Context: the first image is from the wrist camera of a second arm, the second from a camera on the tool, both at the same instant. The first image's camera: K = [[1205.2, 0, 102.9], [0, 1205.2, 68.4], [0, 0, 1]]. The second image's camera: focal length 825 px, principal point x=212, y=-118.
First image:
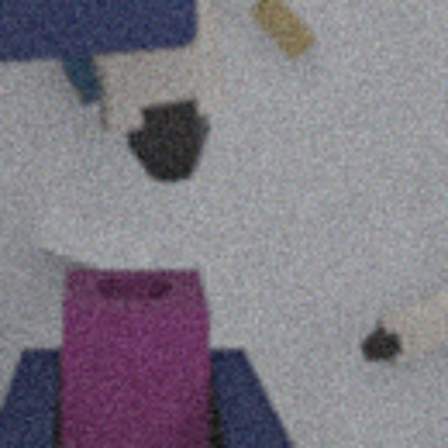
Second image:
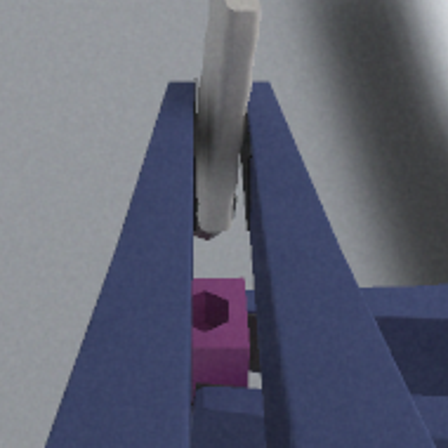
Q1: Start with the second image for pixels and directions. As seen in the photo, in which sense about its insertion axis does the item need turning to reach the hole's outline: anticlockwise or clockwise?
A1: clockwise
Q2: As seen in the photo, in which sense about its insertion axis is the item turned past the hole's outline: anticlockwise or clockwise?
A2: anticlockwise
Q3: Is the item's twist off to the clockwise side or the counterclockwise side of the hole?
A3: counterclockwise
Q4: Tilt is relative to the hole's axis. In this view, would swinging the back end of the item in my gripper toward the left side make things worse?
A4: No
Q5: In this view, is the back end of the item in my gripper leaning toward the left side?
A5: No
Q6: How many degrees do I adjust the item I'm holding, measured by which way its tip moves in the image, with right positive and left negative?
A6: 5°
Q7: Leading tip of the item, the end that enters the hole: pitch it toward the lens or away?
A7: Toward the lens
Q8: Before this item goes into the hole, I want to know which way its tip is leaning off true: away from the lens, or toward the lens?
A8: Away from the lens
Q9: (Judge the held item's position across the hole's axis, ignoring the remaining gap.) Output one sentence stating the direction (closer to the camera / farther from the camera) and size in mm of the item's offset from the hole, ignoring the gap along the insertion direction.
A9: The item is 6 mm farther from the camera.
